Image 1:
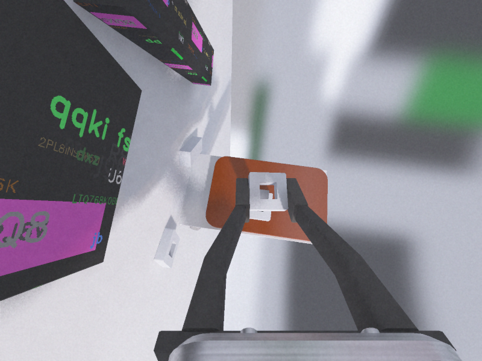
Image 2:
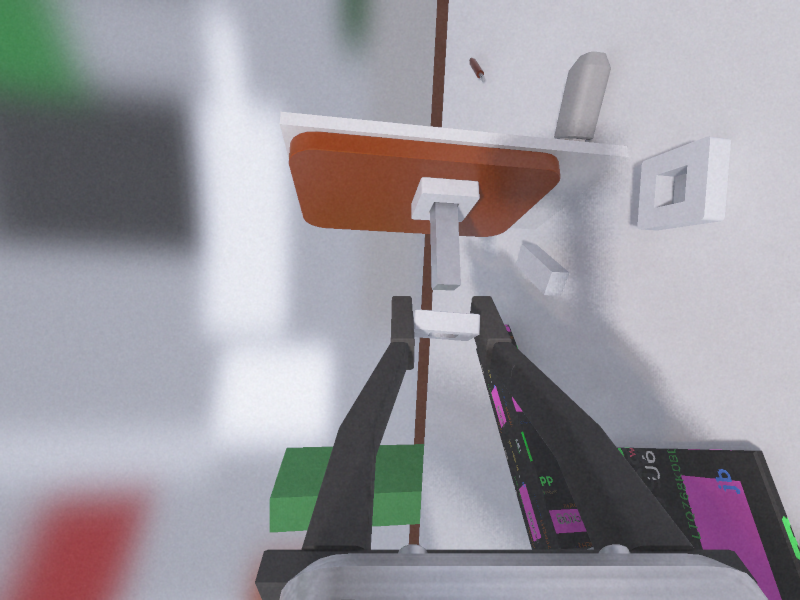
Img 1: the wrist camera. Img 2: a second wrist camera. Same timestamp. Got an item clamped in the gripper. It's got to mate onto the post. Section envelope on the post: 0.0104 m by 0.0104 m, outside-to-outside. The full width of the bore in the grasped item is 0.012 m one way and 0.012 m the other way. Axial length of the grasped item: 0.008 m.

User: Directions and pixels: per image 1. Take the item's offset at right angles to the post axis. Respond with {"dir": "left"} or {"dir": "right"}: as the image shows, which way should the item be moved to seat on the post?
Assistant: {"dir": "left"}
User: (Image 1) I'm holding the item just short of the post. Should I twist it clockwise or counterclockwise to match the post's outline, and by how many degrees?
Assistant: Clockwise, 8.1 degrees.
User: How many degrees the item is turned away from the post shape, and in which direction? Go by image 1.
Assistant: 8.1° counterclockwise
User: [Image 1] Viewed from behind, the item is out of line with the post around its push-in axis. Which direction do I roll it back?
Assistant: Clockwise
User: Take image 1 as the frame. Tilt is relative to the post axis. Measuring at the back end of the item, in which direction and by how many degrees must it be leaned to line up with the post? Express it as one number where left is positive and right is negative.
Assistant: +4.5°
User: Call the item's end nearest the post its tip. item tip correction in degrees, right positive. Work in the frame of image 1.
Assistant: 4.5
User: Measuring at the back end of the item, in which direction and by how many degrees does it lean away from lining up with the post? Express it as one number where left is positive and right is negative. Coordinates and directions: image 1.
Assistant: -4.5°
